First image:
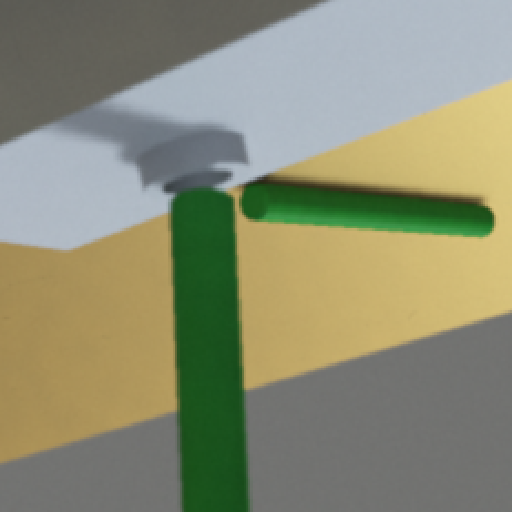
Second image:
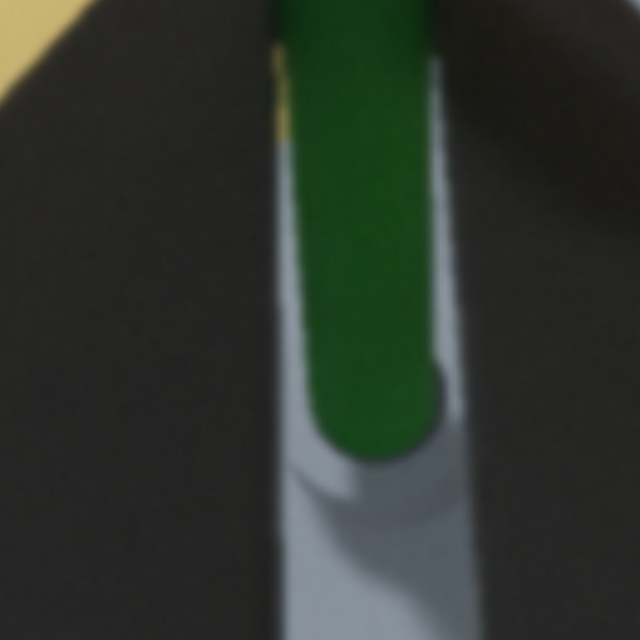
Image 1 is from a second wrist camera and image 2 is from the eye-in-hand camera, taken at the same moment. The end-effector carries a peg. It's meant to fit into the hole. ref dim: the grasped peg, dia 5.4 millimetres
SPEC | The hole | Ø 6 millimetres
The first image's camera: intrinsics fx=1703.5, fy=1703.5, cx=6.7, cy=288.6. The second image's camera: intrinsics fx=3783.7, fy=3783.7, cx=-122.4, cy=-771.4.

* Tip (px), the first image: (201, 195)
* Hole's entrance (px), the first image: (197, 182)
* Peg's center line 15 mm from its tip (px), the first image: (209, 373)
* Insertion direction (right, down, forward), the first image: [-0.19, -0.95, 0.23]
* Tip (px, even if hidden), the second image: (371, 400)
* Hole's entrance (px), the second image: (378, 396)
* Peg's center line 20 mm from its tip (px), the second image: (362, 191)
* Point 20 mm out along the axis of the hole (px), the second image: (280, 173)
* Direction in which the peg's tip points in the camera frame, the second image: [0.12, 0.64, 0.76]
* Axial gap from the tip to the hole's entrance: 1.5 mm
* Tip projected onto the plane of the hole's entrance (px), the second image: (378, 415)
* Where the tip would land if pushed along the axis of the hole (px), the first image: (197, 179)
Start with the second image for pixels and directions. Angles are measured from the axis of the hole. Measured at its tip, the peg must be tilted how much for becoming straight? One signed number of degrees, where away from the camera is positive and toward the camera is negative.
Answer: -5.7°
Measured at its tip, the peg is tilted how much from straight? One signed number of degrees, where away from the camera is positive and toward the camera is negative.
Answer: +5.7°
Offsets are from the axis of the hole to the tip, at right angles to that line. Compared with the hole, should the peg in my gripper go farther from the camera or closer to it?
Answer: It should go farther from the camera.
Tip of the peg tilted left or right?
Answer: Left
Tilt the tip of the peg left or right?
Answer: Right
